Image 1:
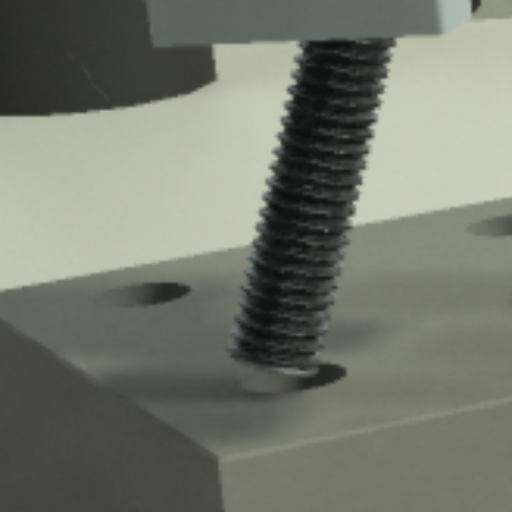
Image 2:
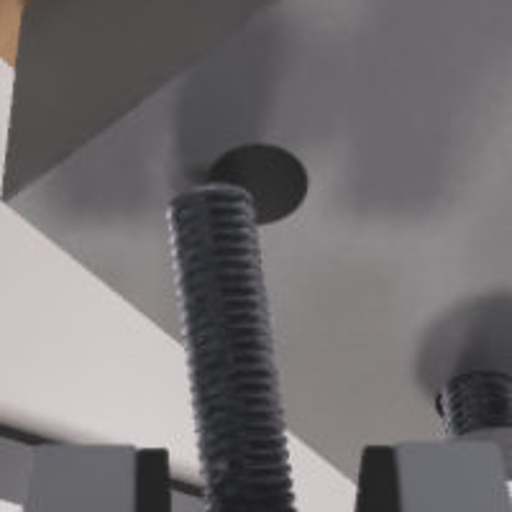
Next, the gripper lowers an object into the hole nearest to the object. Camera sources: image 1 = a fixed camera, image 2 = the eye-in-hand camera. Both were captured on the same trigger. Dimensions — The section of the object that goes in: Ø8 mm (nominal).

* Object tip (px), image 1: (271, 362)
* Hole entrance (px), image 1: (291, 377)
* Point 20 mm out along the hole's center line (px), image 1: (264, 141)
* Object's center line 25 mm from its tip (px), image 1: (341, 68)
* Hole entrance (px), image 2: (256, 185)
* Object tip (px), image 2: (209, 204)
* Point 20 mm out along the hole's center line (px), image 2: (262, 350)
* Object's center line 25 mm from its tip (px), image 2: (245, 466)
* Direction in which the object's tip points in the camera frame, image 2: [-0.12, -0.96, 0.25]
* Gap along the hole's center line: 2.4 mm
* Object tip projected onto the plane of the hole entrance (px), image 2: (209, 185)
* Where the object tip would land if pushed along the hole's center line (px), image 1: (275, 391)

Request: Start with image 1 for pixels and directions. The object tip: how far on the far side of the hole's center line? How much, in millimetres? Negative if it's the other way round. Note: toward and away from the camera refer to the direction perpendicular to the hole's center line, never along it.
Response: -4.0

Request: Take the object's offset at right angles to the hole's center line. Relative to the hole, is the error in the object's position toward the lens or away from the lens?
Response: Toward the lens

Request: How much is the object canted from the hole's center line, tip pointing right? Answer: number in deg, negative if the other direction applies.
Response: -19

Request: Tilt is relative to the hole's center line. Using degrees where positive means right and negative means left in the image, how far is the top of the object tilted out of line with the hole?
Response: 19°

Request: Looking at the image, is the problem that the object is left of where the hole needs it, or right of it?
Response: It's left of it.
